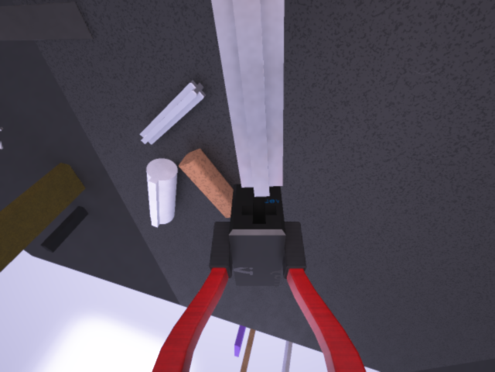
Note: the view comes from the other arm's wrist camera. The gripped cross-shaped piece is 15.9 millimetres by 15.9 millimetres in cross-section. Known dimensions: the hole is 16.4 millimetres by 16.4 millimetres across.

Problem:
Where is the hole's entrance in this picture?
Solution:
[259, 210]
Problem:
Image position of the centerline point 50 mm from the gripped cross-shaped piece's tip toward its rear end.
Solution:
[251, 41]
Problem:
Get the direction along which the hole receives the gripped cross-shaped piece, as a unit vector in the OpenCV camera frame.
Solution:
[0.03, 0.73, 0.68]
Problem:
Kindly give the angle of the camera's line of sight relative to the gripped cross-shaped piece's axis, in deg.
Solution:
46°
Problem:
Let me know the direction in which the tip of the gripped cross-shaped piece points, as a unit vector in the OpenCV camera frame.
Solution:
[0.10, 0.71, 0.70]
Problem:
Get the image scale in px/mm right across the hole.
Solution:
2.1
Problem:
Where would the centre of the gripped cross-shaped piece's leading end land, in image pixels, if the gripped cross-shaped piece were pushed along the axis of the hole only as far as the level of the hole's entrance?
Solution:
[261, 217]
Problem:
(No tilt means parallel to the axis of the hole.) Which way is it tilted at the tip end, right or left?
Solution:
right
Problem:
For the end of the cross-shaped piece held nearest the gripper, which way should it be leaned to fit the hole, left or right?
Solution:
right
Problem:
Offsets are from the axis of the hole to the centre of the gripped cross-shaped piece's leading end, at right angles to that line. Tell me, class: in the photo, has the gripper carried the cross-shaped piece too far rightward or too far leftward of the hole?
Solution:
It has carried it too far rightward.
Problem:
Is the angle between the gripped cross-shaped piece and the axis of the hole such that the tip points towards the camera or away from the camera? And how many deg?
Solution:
Away, 2°
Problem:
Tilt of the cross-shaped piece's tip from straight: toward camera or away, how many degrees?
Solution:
Away, 2°
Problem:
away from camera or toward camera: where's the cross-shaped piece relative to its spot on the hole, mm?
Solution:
toward camera, 4.4 mm
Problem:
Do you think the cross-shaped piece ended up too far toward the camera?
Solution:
Yes
